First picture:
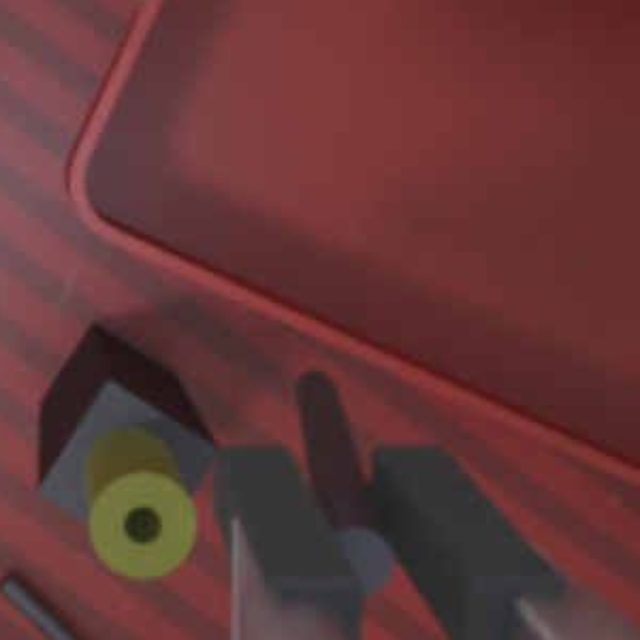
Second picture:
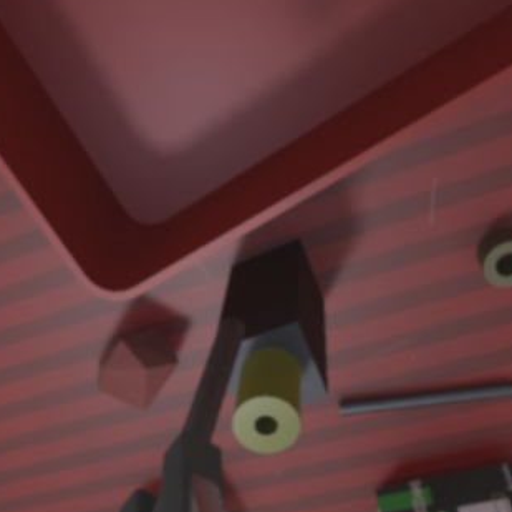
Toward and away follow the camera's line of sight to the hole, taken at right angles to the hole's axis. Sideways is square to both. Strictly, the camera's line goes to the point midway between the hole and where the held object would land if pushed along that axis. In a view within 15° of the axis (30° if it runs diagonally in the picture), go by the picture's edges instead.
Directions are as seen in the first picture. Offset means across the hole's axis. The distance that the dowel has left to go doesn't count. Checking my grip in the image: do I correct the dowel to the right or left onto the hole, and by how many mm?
Left, 32.3 mm
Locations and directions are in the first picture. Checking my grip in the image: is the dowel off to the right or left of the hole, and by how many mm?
Right, 32.3 mm
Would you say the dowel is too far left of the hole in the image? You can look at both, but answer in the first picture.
No
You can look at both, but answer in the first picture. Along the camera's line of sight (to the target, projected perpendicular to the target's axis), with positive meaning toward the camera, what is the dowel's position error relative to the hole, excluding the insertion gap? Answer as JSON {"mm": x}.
{"mm": 9.8}
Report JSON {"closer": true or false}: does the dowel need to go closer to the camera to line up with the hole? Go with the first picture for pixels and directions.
{"closer": false}
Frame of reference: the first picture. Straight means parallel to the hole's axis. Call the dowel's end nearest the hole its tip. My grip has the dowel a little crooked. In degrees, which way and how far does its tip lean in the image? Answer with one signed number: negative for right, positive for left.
-11°
